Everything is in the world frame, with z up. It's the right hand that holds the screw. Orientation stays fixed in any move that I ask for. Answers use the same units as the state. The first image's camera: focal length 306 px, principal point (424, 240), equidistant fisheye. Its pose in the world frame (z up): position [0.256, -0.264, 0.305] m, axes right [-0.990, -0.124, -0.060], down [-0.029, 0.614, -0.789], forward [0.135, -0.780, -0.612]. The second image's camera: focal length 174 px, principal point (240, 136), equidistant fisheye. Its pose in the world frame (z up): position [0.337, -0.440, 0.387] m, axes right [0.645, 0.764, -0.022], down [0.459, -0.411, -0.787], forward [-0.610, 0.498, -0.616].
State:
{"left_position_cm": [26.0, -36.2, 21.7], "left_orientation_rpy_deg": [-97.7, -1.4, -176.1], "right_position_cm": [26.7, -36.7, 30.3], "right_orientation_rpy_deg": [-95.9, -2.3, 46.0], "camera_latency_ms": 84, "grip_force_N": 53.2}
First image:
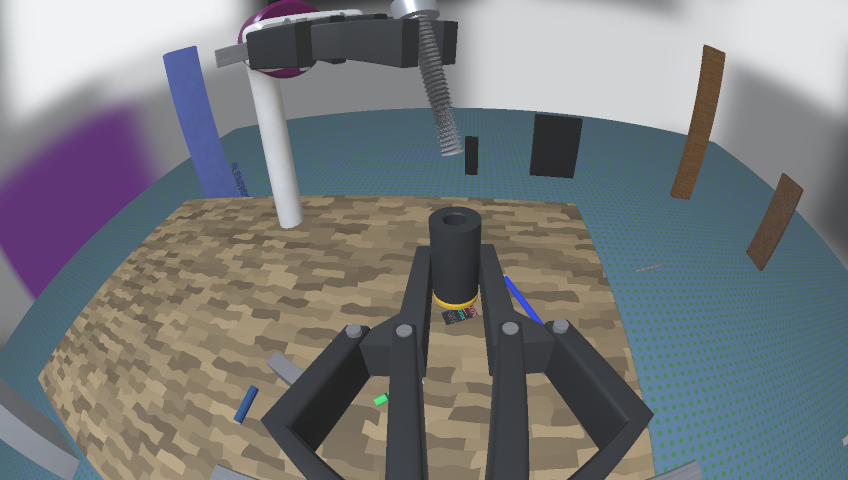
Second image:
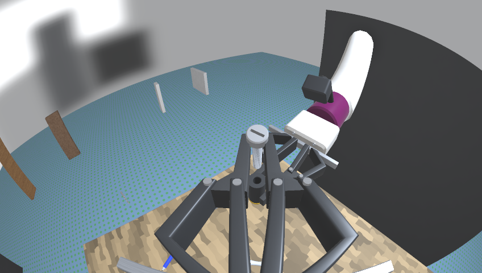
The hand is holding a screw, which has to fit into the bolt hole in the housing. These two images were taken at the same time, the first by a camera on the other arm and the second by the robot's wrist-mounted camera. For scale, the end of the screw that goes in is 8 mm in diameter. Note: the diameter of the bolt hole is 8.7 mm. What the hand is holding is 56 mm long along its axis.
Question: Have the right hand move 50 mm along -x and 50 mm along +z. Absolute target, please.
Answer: [21.7, -36.7, 35.3]

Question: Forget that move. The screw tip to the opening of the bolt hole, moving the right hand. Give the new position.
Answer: [26.6, -36.5, 27.8]
